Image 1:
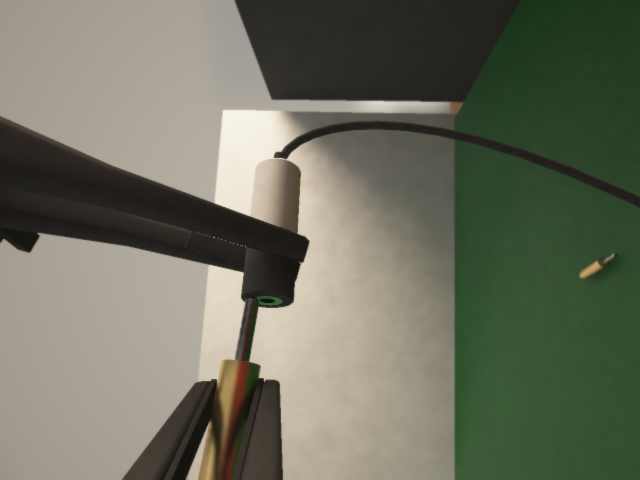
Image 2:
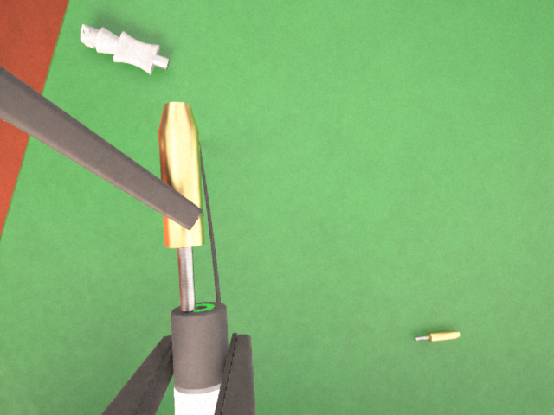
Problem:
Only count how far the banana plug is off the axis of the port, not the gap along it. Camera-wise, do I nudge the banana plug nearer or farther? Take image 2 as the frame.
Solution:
farther
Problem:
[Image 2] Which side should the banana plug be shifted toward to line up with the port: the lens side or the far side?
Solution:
the far side
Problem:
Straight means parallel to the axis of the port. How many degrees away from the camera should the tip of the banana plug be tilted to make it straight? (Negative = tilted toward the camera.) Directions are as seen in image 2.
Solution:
-4°
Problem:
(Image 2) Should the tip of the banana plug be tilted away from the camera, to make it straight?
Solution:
No
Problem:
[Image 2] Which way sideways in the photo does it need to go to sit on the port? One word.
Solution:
right
